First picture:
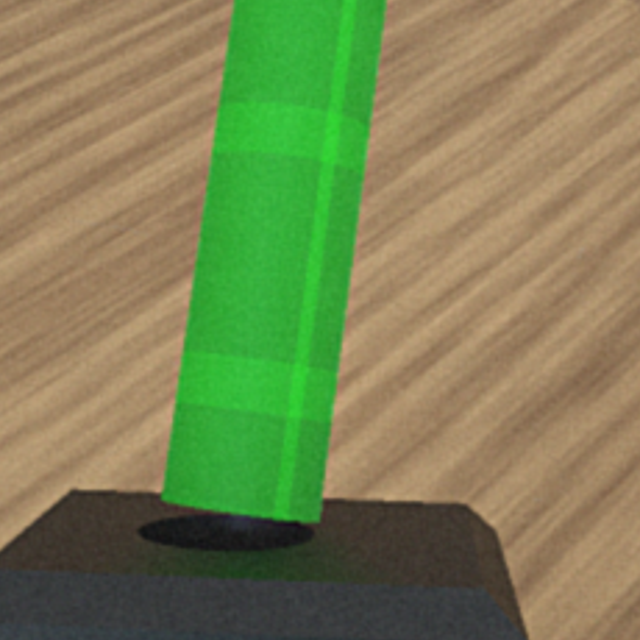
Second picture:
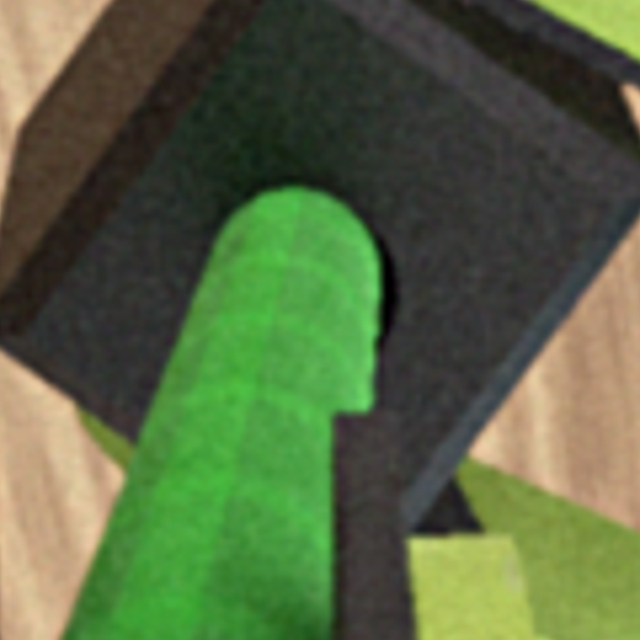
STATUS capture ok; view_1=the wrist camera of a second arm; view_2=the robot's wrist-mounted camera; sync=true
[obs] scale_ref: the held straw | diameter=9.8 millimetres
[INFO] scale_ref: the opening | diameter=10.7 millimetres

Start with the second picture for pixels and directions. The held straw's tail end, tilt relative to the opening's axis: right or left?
Left

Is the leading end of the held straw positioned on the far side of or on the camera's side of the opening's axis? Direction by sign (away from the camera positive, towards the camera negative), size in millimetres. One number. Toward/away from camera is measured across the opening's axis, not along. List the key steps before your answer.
The second picture: tip at (294, 275), opening at (308, 292)
The first picture: tip at (240, 509), opening at (226, 531)
Let g be the gap along the axis, d the offset away from the second picture's camera, and s the offset to the right in the second picture
s ≈ -0.7 mm
In the second picture it looks -1.0 mm out along the axis: 0.35 g + 0.94 d + 0.01 s = -1.0
In the first picture it looks 1.3 mm out along the axis: 0.98 g - 0.11 d - 0.17 s = 1.3
Solving: g = 1.0 mm, d = -1.4 mm
Final answer: -1.4

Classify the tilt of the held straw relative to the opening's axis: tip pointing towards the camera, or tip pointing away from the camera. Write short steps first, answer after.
If it were straight, the held straw would be seen about 20° from end-on
It's seen about 10° from end-on
Its tail end leans 20 - 10 = 10° towards the camera, so its tip points away from the camera
Final answer: Away
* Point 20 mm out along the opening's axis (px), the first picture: (233, 199)
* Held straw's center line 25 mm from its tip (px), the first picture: (295, 112)
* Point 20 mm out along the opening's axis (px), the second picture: (319, 432)
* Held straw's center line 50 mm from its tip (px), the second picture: (244, 490)
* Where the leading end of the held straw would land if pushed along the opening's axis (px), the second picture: (294, 269)
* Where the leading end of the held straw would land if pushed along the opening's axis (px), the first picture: (239, 527)

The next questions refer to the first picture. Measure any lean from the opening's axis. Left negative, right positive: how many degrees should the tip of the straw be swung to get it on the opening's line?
7°
